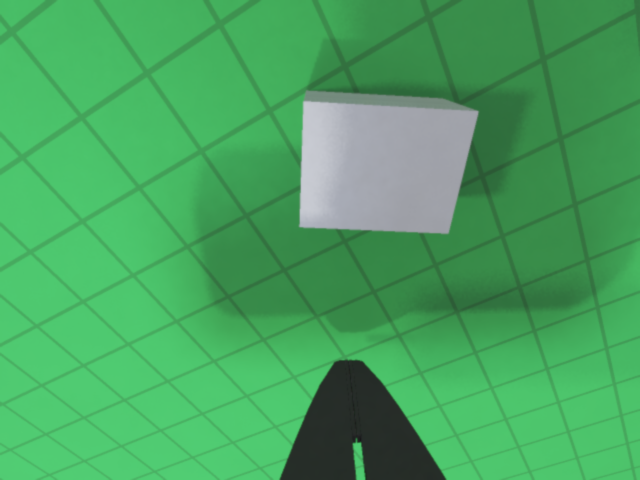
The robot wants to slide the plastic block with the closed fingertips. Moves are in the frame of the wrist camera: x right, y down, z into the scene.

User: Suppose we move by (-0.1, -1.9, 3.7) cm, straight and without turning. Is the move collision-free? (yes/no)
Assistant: no
